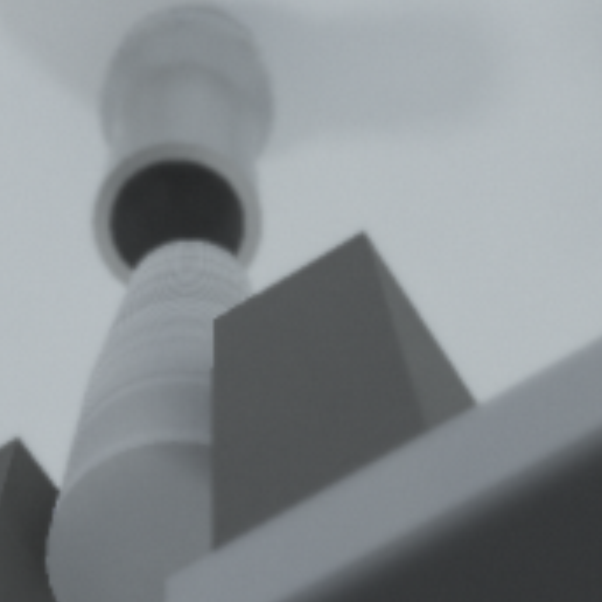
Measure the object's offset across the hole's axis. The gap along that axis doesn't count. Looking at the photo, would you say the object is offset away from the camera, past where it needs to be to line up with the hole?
No

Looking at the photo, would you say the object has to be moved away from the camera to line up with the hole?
Yes

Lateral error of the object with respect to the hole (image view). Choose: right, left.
Right

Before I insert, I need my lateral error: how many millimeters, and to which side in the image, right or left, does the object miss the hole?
2 mm, right
